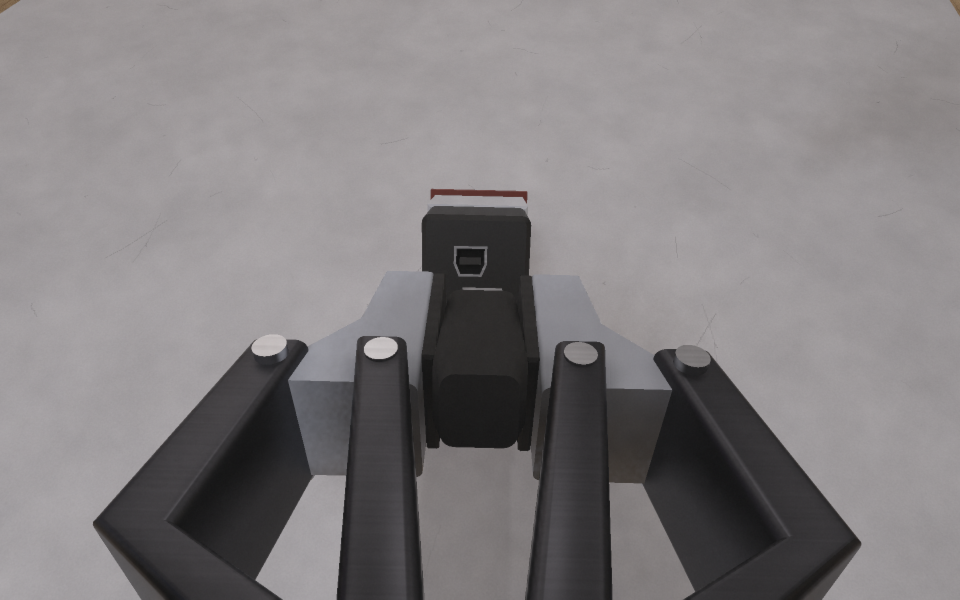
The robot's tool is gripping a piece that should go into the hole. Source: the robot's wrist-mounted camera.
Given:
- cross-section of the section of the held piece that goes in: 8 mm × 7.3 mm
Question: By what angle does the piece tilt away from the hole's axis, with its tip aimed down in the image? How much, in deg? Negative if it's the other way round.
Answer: 0
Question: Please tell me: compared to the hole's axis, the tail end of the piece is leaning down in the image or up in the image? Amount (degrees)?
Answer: 0°
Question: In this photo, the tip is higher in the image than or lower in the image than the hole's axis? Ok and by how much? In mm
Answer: higher, 2 mm
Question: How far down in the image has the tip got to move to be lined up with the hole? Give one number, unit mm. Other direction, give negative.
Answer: +2
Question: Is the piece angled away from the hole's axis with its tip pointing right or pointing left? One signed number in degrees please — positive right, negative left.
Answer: 0
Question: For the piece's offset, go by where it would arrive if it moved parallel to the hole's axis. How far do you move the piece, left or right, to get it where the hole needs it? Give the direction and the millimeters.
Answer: 4 mm left
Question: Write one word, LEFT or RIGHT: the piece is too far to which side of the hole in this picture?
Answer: RIGHT
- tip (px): (481, 304)
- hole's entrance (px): (470, 261)
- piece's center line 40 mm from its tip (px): (479, 384)
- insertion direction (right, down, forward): [0.01, -0.27, 0.96]
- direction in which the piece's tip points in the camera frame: [0.01, -0.27, 0.96]
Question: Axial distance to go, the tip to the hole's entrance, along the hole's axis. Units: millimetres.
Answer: Can't tell exactly from nearly end-on: about 45 to 64 mm. A side view would settle it.
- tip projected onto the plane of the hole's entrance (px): (483, 253)
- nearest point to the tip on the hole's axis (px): (463, 315)
